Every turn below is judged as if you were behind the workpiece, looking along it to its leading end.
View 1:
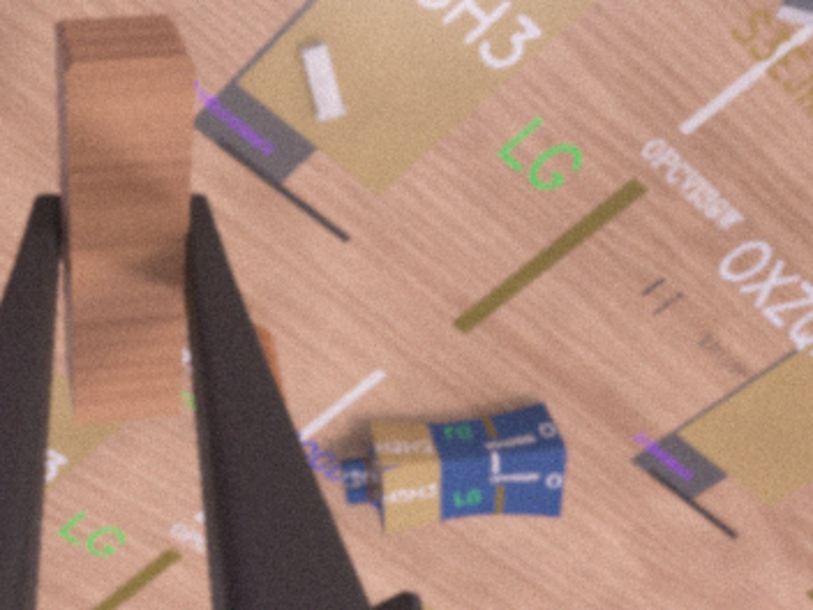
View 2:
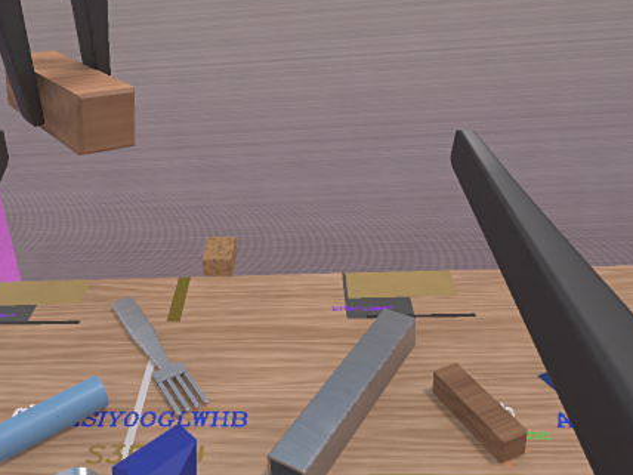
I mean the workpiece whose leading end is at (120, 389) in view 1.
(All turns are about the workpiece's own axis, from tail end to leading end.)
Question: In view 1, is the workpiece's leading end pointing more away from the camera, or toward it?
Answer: away
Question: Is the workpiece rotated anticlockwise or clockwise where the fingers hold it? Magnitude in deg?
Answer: 8° anticlockwise
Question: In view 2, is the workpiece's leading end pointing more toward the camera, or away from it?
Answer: toward
